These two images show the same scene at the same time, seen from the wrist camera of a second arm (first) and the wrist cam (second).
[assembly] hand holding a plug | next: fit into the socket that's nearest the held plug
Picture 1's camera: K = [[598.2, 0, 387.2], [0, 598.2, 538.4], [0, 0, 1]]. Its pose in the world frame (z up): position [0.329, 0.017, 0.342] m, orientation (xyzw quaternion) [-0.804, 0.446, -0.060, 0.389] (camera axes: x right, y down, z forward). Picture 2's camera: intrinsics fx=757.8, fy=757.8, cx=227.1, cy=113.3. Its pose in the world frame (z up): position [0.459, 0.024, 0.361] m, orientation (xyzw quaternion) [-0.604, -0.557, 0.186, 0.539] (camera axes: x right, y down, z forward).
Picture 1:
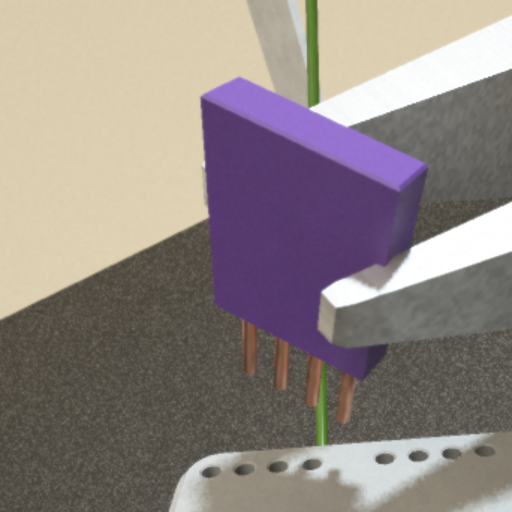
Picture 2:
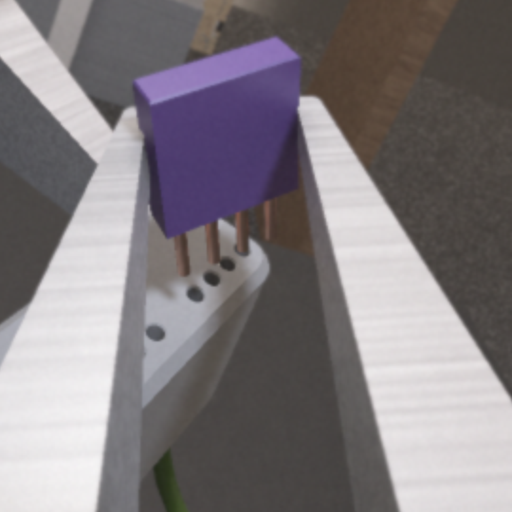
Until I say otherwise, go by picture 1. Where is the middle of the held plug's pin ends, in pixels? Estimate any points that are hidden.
(296, 393)

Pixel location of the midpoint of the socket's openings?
(261, 466)

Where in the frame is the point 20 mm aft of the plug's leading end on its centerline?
(305, 265)

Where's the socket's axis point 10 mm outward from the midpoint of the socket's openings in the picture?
(247, 409)

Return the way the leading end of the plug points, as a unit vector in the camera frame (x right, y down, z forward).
[-0.18, 0.52, 0.84]

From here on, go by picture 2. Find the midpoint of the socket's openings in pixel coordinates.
(220, 270)

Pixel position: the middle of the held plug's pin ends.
(228, 253)

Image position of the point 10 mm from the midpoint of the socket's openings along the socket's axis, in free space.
(237, 228)

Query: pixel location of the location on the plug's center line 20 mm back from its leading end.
(222, 153)

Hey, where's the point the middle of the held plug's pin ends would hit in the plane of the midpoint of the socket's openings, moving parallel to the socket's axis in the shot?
(210, 299)

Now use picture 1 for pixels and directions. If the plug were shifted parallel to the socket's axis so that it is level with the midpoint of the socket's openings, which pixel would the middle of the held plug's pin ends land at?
(306, 454)

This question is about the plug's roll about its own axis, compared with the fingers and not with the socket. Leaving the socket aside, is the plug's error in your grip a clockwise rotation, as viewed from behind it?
No

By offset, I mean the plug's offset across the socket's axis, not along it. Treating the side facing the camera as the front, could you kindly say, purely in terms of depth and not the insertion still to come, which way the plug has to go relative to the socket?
Toward the front

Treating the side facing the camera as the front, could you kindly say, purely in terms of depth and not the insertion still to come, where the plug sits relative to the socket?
Behind it

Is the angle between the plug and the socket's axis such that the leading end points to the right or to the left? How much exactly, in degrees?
Left, 9°

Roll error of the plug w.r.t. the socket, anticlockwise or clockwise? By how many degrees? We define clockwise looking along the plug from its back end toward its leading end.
Clockwise, 30°

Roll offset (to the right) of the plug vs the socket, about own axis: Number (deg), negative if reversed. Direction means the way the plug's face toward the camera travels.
-30

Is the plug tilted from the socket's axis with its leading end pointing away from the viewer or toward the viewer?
Away

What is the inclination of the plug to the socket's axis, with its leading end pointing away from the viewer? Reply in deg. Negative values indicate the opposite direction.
17
